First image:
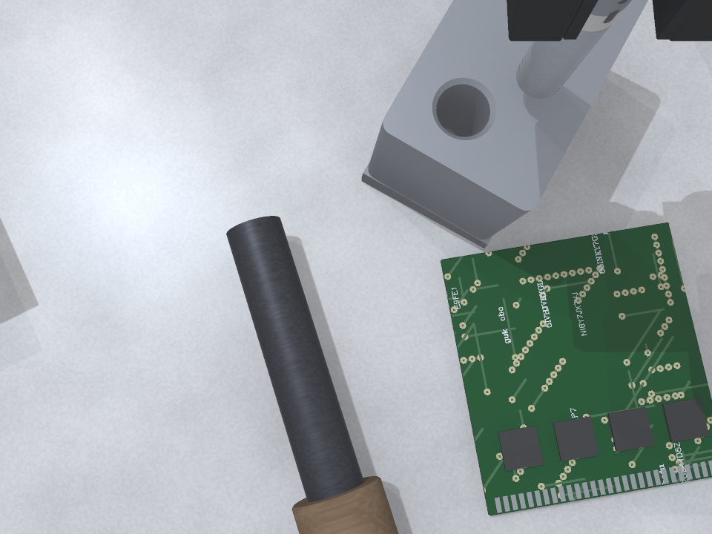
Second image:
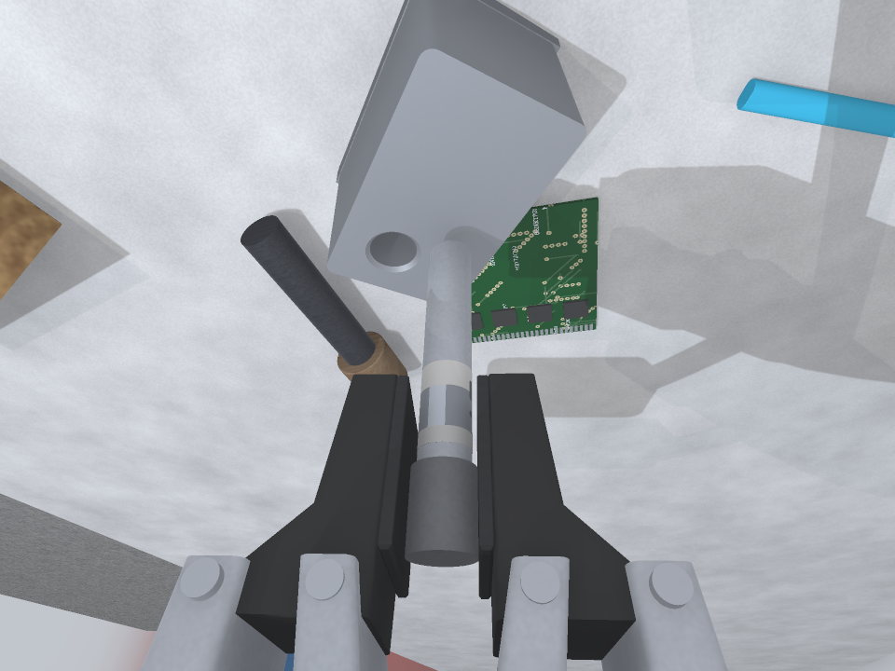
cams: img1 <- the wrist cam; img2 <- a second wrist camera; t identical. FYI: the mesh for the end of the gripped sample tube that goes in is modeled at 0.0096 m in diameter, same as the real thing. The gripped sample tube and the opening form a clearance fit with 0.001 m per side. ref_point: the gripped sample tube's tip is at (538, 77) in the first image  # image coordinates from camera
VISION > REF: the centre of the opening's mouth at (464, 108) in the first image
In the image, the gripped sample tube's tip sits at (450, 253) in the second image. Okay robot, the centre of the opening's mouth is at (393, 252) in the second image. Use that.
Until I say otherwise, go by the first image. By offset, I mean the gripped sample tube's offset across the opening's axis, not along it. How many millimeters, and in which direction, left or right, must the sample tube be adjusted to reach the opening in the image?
13.9 mm, left
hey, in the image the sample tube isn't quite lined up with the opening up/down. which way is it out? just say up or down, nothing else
up
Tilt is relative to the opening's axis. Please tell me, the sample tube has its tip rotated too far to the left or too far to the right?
Too far to the right.
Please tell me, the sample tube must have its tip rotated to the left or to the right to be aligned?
To the left.
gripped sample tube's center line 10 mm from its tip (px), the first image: (552, 58)
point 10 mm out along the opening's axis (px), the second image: (392, 282)
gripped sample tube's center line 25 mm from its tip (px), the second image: (447, 342)
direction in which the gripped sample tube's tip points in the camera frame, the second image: [0.02, -0.81, 0.59]
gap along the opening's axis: 6.3 mm
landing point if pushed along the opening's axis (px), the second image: (449, 235)
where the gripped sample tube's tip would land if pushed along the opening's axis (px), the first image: (529, 89)
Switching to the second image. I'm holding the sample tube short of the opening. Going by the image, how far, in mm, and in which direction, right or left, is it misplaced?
13.6 mm, right
